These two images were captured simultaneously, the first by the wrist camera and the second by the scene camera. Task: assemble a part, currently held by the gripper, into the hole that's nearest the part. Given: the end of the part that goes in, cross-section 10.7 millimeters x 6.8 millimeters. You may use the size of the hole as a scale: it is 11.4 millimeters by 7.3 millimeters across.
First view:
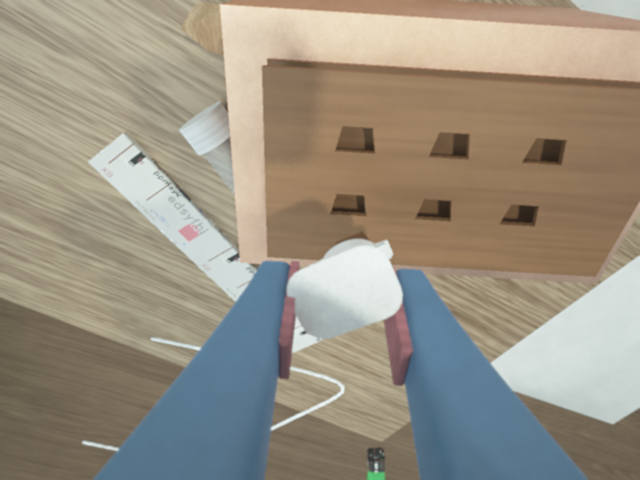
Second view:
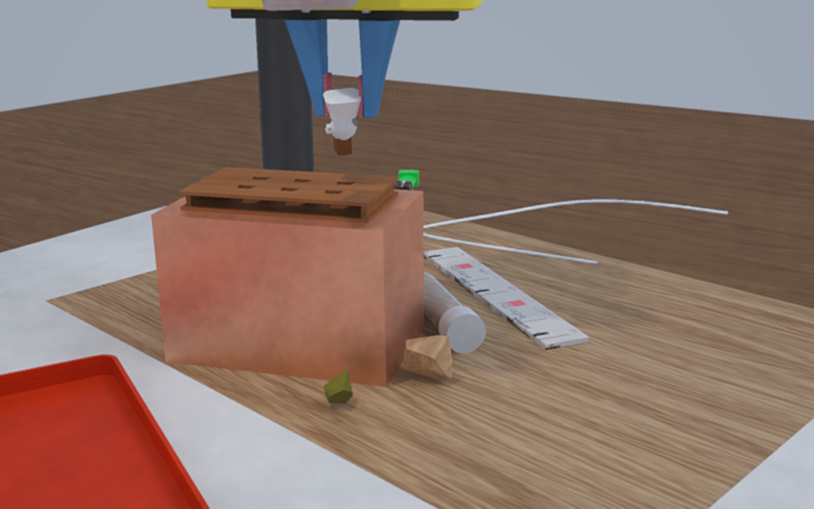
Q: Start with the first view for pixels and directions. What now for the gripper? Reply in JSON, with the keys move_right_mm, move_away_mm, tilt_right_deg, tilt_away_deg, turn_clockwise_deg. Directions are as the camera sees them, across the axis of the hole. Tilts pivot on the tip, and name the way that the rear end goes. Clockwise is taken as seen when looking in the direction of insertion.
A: {"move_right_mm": -0.7, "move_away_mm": -3.3, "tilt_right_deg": 4, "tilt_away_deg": 23, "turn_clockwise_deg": 30}
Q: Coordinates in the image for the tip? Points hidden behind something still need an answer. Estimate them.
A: [354, 247]
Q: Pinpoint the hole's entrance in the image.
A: [349, 205]
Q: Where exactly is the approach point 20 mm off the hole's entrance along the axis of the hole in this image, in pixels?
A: [351, 242]
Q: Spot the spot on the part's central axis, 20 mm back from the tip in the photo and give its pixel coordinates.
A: [349, 267]
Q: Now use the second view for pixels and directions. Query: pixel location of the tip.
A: [344, 151]
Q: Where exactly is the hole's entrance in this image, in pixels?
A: [345, 183]
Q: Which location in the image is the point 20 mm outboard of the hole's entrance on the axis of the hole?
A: [344, 149]
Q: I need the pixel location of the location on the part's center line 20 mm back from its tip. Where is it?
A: [343, 123]
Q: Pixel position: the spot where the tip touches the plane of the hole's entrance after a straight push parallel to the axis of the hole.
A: [344, 181]
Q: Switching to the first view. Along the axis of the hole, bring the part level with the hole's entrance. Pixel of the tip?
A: [352, 214]
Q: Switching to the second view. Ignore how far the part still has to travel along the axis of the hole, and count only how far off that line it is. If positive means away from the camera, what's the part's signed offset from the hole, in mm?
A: +3.4 mm
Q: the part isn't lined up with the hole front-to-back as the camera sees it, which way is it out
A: back, away from the camera
